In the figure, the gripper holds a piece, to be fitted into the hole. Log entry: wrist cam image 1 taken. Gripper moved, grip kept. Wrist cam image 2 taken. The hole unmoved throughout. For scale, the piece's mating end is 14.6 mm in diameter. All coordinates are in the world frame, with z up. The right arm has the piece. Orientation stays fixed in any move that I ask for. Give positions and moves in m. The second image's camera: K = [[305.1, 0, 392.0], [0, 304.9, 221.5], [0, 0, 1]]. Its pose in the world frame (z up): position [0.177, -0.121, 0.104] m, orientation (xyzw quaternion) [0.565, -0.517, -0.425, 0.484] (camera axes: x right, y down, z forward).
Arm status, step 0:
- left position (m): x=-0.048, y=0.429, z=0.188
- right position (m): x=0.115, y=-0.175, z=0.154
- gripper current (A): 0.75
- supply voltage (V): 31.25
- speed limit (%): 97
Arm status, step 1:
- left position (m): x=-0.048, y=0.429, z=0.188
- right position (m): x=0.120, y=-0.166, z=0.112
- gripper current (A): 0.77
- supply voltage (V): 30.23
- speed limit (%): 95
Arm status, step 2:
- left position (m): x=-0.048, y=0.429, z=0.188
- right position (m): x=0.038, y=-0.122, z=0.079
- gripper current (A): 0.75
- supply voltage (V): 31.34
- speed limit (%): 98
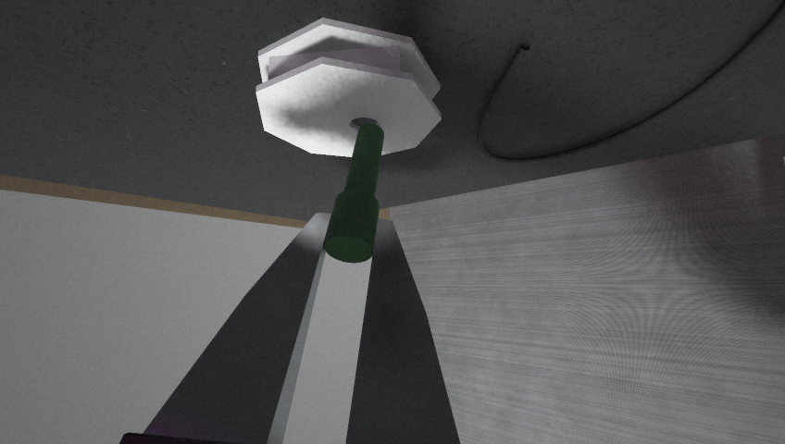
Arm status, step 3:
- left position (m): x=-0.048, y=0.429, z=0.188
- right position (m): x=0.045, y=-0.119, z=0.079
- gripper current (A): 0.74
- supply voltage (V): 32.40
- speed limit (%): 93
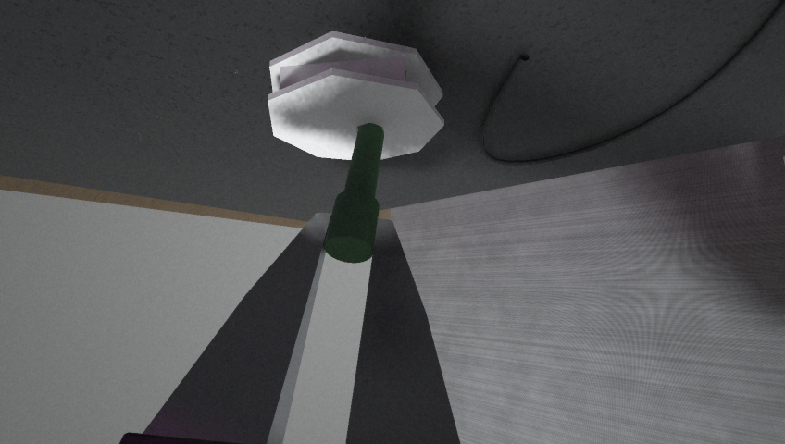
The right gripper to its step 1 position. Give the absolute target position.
x=0.120, y=-0.166, z=0.112

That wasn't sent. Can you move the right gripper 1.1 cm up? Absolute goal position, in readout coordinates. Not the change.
x=0.045, y=-0.119, z=0.090
